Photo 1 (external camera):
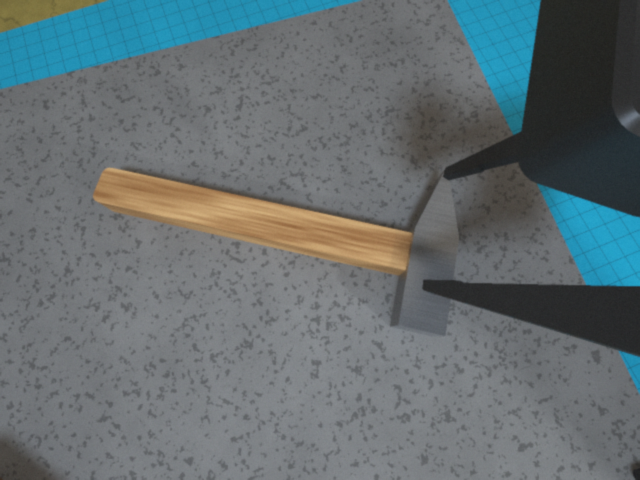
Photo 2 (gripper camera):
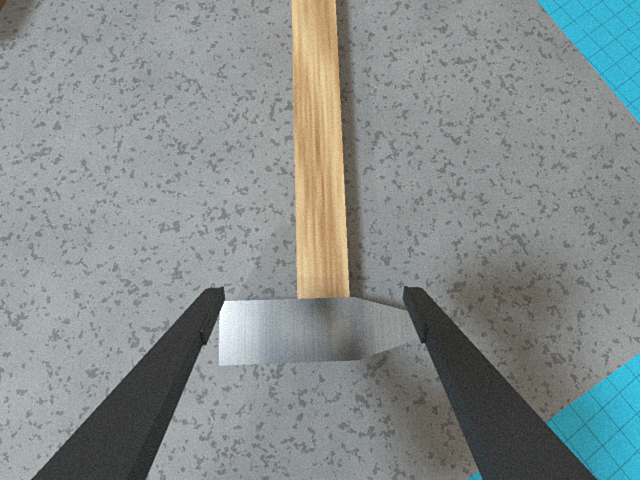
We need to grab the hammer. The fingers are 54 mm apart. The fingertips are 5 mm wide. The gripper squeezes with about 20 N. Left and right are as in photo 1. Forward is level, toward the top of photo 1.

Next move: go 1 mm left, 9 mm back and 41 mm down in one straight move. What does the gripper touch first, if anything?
Nothing
